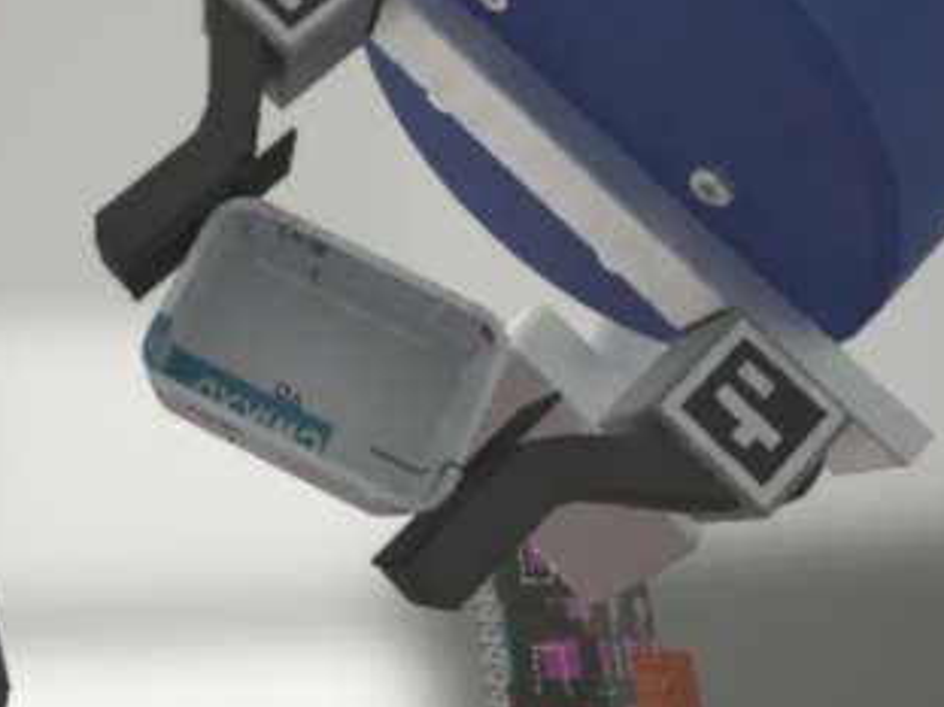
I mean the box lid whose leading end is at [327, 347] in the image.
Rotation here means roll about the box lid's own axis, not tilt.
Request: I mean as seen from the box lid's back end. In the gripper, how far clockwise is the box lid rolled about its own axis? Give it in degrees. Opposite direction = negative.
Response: 21
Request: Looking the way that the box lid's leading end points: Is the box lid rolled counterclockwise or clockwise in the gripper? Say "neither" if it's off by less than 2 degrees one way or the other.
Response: clockwise
